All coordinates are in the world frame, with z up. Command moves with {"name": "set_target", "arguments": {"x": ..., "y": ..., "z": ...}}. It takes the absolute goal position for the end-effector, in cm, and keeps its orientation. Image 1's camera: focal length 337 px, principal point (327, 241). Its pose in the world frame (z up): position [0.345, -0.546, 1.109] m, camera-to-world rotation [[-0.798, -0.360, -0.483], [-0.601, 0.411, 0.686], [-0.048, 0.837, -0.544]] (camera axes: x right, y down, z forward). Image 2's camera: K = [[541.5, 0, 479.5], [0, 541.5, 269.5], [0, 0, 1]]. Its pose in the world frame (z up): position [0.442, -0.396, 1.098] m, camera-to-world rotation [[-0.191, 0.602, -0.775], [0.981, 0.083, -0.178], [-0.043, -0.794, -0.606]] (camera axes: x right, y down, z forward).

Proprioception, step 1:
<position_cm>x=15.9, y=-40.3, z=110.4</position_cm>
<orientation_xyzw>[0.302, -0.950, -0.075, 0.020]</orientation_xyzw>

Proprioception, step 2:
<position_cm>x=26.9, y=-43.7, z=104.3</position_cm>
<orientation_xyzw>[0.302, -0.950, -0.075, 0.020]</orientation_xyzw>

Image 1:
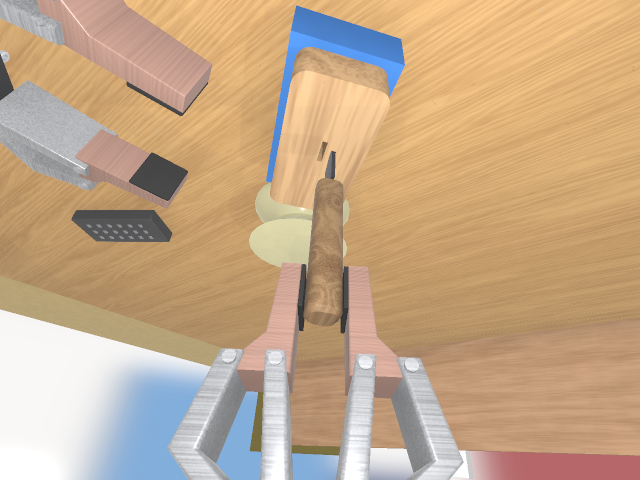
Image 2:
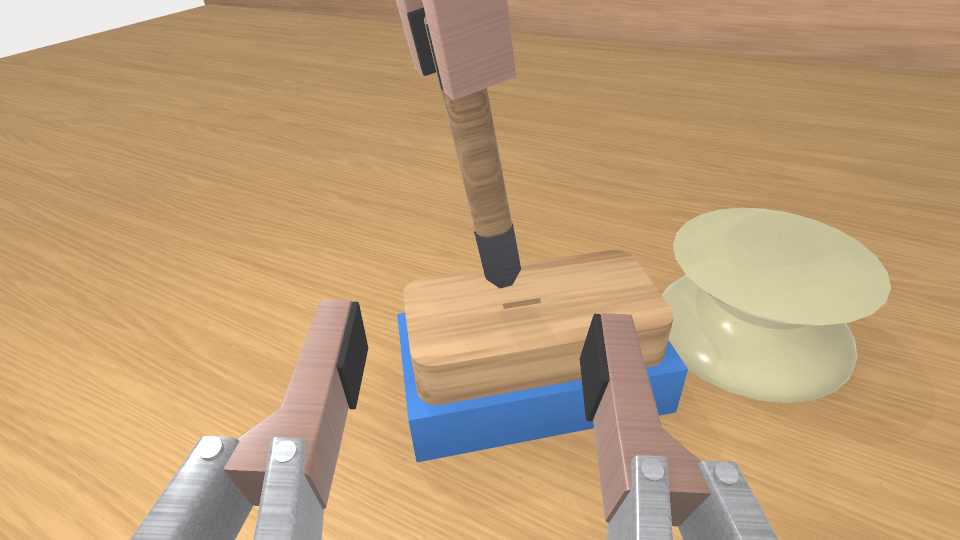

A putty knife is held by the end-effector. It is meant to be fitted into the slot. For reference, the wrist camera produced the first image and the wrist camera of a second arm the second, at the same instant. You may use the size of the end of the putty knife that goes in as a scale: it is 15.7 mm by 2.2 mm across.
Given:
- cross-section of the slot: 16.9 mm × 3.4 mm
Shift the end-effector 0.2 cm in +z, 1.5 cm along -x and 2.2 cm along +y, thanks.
{"name": "set_target", "arguments": {"x": 25.4, "y": -41.5, "z": 104.5}}
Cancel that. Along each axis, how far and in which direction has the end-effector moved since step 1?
x=11.0, y=-3.4, z=-6.1
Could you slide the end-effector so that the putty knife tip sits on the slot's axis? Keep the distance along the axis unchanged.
{"name": "set_target", "arguments": {"x": 27.1, "y": -43.0, "z": 104.3}}
